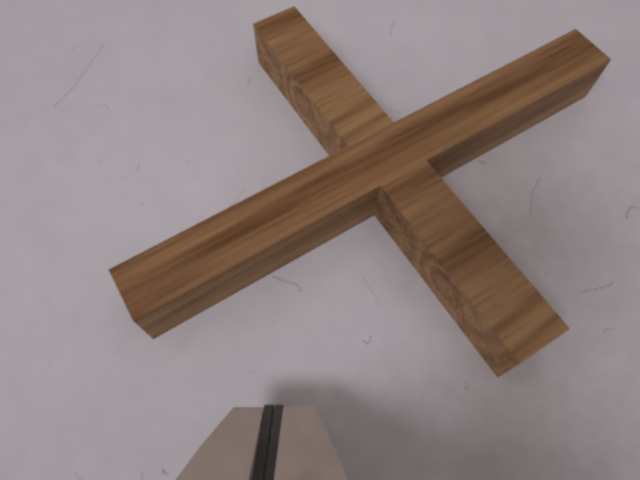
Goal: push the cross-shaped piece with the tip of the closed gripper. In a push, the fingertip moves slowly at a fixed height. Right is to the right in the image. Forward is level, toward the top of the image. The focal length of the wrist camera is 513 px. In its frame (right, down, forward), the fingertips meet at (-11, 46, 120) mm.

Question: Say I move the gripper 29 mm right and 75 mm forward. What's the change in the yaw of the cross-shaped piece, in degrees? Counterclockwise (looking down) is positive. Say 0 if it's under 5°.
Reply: 0

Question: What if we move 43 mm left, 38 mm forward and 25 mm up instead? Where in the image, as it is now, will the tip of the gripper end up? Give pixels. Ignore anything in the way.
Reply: (81, 242)
